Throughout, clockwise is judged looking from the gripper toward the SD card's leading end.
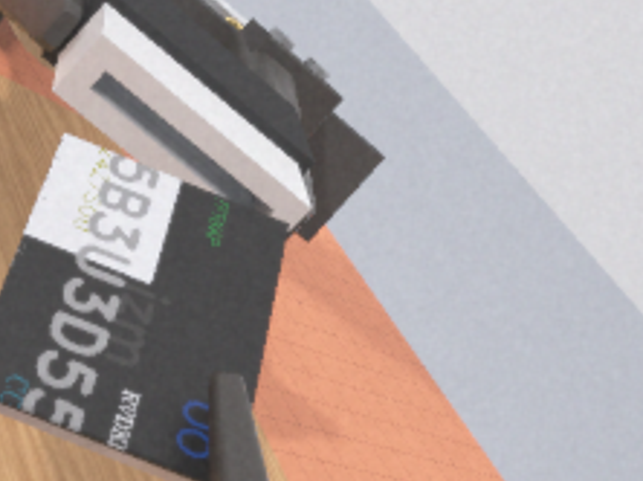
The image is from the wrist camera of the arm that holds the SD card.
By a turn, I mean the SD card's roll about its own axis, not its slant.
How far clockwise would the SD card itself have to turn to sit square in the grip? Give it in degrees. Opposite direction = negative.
-17
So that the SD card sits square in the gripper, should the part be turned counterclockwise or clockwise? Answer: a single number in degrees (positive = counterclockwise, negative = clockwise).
+17
